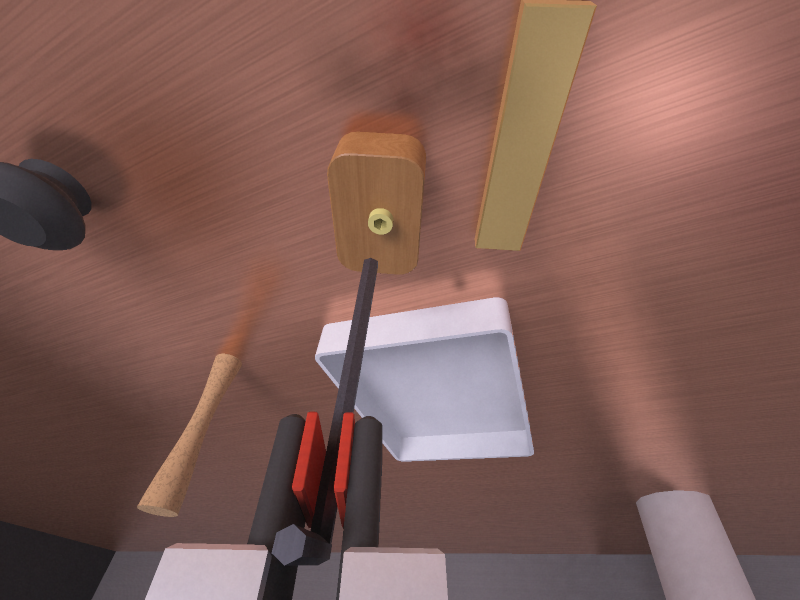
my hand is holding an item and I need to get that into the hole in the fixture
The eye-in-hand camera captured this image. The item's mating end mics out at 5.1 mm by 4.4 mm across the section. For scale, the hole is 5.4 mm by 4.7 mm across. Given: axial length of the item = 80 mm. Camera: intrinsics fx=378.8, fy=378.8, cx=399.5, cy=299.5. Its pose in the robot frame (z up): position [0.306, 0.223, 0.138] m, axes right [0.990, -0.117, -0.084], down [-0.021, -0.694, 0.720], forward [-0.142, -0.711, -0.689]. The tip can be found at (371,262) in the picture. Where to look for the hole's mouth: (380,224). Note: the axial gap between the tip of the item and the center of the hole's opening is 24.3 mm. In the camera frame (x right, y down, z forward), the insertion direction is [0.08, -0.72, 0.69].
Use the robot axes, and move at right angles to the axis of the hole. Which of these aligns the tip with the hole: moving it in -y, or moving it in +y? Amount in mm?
-y, 2.4 mm

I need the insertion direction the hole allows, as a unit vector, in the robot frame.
[0.00, 0.00, -1.00]

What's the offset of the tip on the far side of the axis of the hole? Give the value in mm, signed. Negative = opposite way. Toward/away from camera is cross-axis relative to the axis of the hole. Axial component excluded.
-2.4

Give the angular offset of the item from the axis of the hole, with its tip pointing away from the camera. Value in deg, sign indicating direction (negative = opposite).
-9

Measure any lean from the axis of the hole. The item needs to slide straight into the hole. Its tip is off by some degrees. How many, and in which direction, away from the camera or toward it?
9 degrees, toward the camera.

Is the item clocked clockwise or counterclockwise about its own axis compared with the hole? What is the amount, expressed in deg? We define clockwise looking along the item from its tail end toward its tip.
0°

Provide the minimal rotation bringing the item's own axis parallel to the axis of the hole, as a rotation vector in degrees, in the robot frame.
[-8, 2, 0]
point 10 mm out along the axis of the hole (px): (376,240)
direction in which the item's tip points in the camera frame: [0.10, -0.81, 0.57]
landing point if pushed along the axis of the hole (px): (380,218)
